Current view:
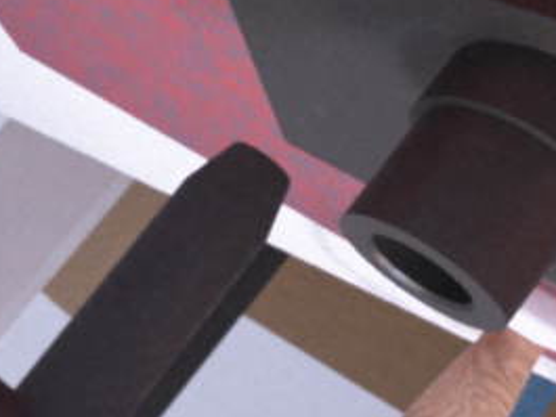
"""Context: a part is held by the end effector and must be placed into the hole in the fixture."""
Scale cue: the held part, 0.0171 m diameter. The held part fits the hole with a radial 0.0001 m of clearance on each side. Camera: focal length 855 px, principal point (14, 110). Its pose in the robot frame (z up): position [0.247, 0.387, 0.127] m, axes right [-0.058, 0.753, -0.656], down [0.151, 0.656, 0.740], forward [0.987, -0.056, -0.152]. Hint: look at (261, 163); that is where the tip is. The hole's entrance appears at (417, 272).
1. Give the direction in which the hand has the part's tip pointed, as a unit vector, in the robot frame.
[0.00, -0.01, -1.00]

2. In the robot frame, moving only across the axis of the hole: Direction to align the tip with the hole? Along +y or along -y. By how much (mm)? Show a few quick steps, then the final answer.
Move right ≈ 29.8 mm, along [-0.30, 0.95, 0.00]
Move farther from the camera ≈ -0.6 mm, along [0.95, 0.30, 0.00]
y: 29.8 × 0.95 + -0.6 × 0.3 = 28.1 mm
Answer: 28.1 mm +y

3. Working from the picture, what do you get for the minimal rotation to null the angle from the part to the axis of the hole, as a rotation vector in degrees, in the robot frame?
[1, 0, 0]

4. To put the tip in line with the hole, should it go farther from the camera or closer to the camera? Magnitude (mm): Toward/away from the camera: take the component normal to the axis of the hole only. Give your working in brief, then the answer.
Tip at (261, 163), hole at (417, 272)
Gap along the axis ≈ 0.2 mm
Pushed straight in, it lands at (262, 162)
Its miss has a component of 1.1 px farther from the camera
Scale that way ≈ 1.72 px/mm
Offset = 1.1 / 1.72 = 0.6 mm
Answer: 0.6 mm closer

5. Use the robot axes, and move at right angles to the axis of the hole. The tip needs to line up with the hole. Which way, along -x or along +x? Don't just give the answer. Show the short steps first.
Move right ≈ 29.8 mm, along [-0.30, 0.95, 0.00]
Move farther from the camera ≈ -0.6 mm, along [0.95, 0.30, 0.00]
x: 29.8 × -0.3 + -0.6 × 0.95 = -9.5 mm
Answer: -x

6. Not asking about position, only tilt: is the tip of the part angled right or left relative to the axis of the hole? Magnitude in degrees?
1° left

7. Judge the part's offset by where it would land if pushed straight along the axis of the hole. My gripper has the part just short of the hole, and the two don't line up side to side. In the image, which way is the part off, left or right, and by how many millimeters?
Left, 29.8 mm

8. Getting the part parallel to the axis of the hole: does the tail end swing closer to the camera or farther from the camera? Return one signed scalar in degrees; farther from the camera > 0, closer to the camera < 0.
0

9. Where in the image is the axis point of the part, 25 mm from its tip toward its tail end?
(172, 275)

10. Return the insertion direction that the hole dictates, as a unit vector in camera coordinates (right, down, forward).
[0.66, -0.74, 0.15]

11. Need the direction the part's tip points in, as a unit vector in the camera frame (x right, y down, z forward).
[0.65, -0.75, 0.15]

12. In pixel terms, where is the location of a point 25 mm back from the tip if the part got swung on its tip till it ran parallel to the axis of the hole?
(171, 273)
